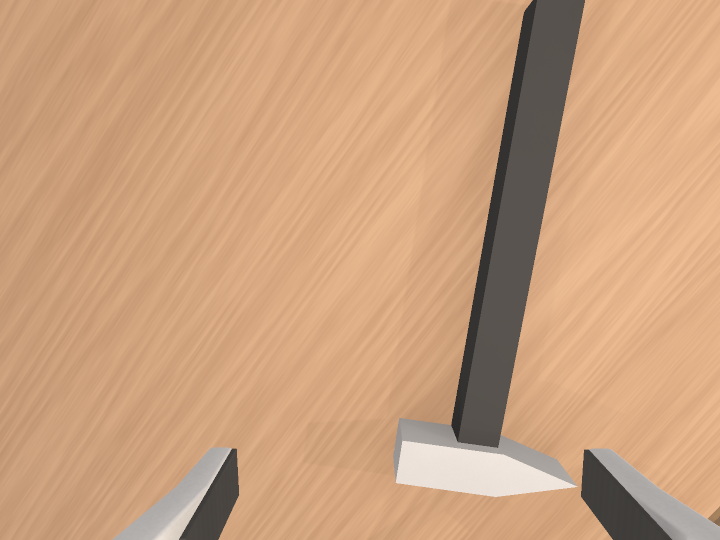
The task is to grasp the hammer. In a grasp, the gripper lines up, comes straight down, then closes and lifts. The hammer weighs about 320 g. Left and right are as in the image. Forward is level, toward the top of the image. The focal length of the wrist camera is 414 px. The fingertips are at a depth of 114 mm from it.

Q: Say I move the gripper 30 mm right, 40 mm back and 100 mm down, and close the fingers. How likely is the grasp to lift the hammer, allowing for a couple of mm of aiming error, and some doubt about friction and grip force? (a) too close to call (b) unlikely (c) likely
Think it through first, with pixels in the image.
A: Open fingertips: (358, 425) and (538, 426)
Their height above the table: 7 mm
Way in: clear.
The fingers overlap it by 16 mm from their tips.
Width at the pads: 51 mm
Once gripped, the pads press on it about 10° from head-on.
Weight: about 320 g
Center of mass: (471, 429), 11 mm horizontally from the middle of where it's gripped
The pads can hold that.
Answer: c
